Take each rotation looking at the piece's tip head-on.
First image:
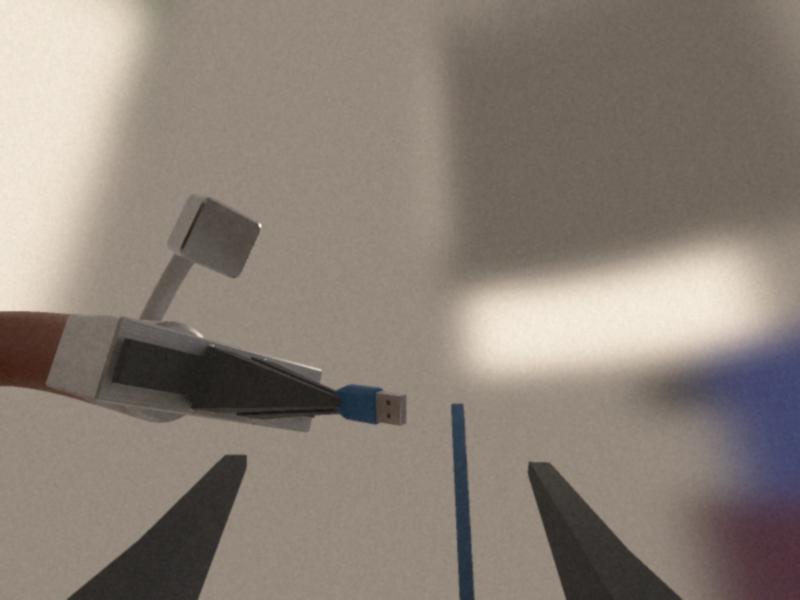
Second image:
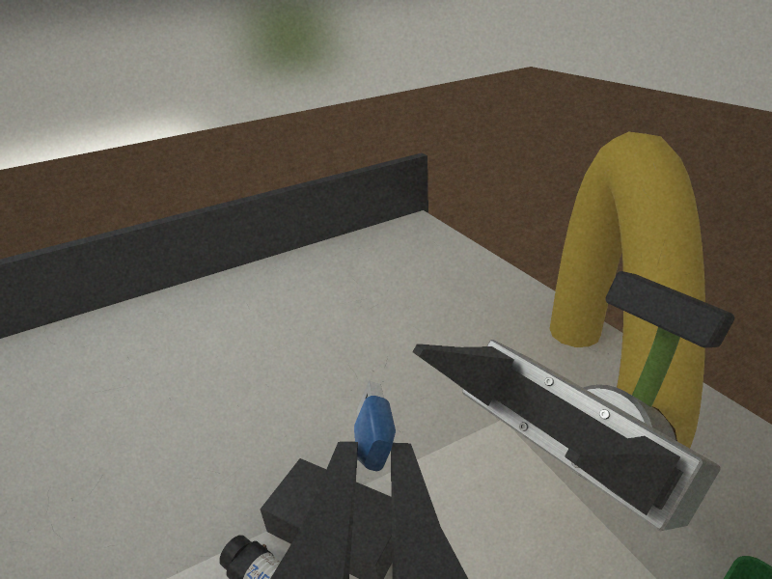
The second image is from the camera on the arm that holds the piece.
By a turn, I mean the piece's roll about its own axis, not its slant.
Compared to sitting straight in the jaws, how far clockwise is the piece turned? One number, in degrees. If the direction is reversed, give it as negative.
-19
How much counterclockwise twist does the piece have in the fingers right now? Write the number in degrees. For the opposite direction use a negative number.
19
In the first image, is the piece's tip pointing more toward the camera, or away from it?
toward
